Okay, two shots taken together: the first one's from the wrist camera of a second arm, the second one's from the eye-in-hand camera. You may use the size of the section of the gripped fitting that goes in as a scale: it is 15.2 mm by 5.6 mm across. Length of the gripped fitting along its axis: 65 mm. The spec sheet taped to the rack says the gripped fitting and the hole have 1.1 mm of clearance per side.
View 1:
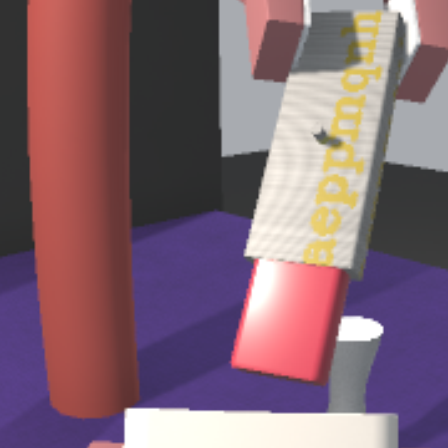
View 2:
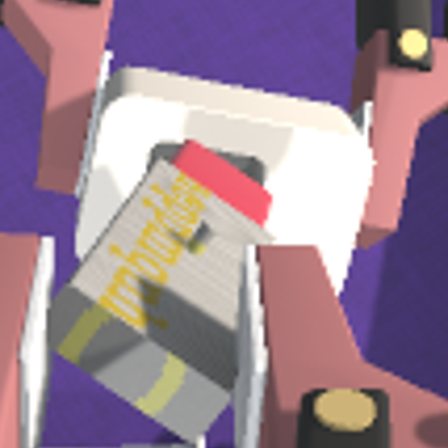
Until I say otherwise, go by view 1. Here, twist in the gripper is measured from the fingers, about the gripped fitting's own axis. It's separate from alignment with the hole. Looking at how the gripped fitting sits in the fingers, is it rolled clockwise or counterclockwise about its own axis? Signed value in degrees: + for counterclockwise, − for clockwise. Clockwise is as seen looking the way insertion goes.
-31
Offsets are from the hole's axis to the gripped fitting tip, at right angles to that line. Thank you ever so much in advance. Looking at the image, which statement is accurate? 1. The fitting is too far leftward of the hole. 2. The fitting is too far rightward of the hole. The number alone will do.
1
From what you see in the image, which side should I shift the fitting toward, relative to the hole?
The right
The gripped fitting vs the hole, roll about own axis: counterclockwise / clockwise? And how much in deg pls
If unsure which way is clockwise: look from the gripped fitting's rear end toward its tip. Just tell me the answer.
21° clockwise
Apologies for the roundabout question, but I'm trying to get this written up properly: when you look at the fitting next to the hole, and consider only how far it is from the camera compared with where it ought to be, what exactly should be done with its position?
Move it farther from the camera
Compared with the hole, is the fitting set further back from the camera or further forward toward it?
Further forward
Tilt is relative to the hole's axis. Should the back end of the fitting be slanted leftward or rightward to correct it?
It should be slanted leftward.
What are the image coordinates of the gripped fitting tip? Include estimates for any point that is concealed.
(277, 376)
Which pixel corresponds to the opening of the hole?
(286, 416)
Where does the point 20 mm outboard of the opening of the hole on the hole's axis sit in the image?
(289, 290)
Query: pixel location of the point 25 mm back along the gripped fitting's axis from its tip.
(311, 225)
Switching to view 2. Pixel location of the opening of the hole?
(205, 174)
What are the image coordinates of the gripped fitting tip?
(221, 180)
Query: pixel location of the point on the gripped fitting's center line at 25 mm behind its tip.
(195, 234)
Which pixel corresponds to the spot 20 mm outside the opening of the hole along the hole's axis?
(215, 221)
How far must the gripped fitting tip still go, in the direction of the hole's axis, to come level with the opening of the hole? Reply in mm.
6.0 mm
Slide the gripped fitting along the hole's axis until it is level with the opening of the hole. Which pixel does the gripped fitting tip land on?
(218, 167)
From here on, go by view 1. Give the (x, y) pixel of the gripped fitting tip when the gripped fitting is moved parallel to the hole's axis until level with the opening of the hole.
(276, 415)
